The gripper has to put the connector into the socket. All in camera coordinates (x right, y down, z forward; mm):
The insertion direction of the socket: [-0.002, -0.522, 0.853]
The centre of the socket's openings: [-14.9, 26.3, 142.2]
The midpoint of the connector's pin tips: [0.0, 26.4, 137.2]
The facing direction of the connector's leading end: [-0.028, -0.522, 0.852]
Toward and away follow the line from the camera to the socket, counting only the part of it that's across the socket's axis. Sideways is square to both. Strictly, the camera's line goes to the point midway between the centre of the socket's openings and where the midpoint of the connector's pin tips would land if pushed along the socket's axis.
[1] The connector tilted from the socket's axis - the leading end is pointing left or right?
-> left
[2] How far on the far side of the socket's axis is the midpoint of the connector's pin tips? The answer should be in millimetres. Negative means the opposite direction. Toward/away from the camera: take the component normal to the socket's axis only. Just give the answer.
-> -3.7
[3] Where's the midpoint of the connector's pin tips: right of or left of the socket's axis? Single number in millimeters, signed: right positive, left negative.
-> 14.6
